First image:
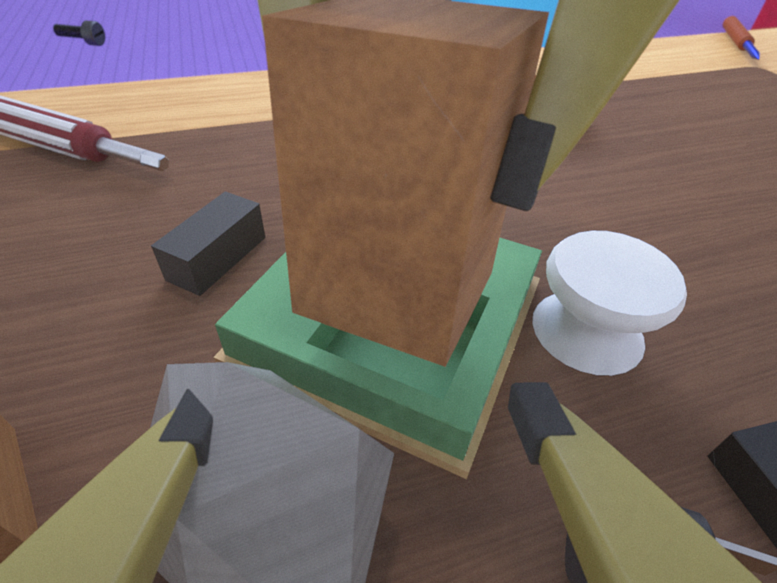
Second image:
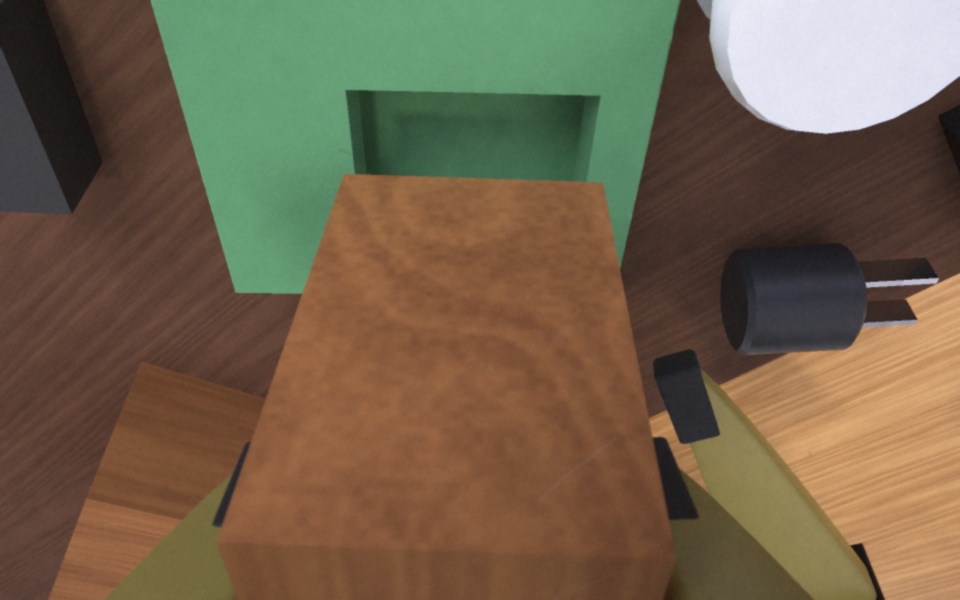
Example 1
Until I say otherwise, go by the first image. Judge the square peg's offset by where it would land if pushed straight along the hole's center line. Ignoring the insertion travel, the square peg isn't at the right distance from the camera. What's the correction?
Move it farther from the camera.
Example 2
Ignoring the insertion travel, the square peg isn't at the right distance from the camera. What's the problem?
It's too close to the camera.
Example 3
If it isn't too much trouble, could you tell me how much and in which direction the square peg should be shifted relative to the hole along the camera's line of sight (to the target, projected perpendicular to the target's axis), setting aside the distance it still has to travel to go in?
5.2 mm away from the camera
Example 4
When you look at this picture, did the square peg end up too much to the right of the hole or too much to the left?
left
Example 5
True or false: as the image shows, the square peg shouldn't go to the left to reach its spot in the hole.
True
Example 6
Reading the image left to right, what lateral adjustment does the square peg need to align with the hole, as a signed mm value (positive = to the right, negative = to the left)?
+1.8 mm
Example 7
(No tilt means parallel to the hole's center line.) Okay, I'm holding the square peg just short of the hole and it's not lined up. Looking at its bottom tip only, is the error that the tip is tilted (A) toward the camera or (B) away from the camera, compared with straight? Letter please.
A
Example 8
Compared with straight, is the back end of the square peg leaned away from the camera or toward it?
Away from the camera
